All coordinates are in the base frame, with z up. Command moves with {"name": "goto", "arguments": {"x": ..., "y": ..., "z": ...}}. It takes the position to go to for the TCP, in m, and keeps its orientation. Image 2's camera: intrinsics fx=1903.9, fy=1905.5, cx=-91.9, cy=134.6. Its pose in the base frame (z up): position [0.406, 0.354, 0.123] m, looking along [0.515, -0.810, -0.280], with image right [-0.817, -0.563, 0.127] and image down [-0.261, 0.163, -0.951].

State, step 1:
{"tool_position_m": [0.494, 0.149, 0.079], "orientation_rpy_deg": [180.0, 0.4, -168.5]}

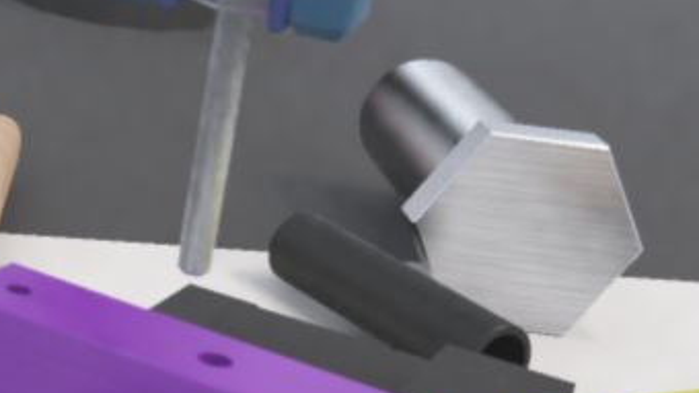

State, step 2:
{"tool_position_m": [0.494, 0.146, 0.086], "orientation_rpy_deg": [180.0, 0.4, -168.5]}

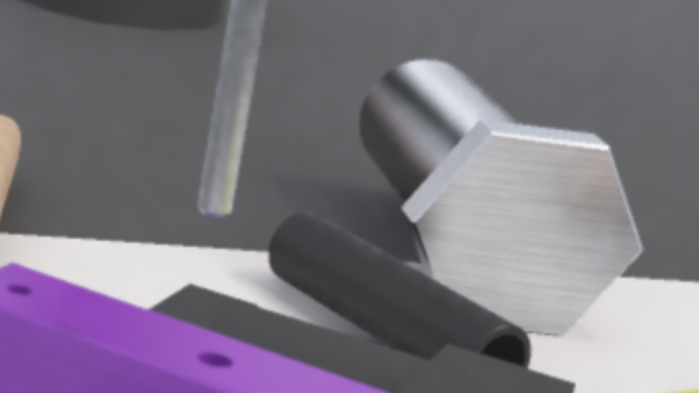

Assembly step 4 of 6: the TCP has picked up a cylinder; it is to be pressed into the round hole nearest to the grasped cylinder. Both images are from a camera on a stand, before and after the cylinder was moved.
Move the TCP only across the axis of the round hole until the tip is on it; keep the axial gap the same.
{"name": "goto", "arguments": {"x": 0.491, "y": 0.145, "z": 0.086}}
